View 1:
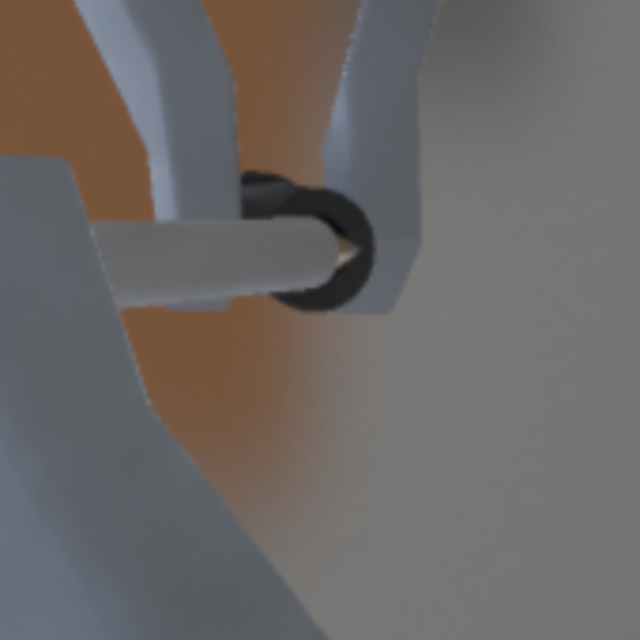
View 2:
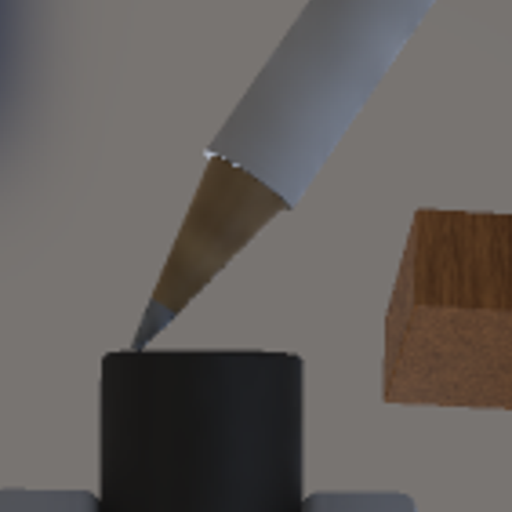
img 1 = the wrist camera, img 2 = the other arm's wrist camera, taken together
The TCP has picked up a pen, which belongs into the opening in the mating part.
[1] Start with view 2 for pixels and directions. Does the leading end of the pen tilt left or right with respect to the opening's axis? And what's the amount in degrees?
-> Left, 33 deg
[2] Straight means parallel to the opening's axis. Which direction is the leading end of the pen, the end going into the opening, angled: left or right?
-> left
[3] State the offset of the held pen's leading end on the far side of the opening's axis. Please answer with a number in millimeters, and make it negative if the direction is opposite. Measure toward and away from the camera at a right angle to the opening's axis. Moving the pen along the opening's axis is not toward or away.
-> 0
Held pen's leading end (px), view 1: [356, 249]
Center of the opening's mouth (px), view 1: [316, 250]
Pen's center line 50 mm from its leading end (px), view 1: [138, 263]
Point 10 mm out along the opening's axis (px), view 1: [332, 255]
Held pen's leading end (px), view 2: [135, 348]
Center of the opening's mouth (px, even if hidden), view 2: [202, 354]
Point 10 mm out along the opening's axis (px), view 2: [203, 209]
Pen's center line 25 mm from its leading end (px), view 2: [337, 51]
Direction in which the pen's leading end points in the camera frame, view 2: [-0.56, 0.83, 0.06]
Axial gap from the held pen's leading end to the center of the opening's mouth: 0 mm
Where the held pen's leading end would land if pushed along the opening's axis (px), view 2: [135, 354]
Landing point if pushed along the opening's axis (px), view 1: [356, 249]
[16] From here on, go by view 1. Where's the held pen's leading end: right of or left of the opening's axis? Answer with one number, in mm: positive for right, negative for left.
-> 5
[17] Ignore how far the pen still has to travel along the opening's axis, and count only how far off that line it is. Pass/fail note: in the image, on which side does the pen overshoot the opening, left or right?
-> Right
